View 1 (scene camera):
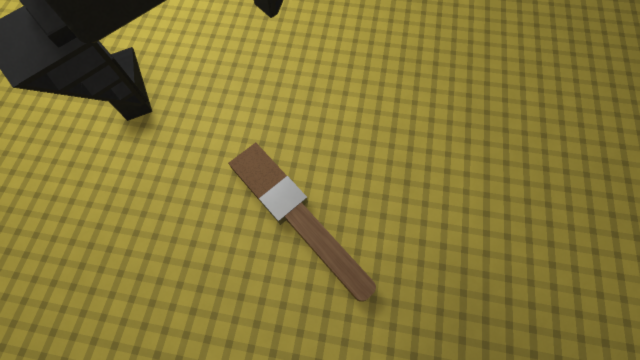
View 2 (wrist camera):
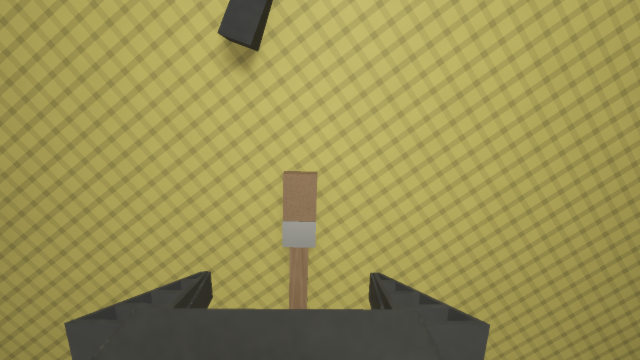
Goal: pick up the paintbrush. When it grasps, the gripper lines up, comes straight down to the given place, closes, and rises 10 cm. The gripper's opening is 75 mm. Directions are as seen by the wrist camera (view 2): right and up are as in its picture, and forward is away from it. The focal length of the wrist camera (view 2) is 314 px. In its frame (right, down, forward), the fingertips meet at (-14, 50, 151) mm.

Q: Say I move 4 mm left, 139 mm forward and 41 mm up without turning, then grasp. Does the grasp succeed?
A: Yes.

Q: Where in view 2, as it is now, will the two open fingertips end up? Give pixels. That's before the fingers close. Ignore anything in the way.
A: (259, 189) and (340, 190)

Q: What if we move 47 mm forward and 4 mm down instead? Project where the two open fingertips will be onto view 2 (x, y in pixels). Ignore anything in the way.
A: (237, 266) and (357, 267)

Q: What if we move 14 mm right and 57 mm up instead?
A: (240, 164) and (397, 166)
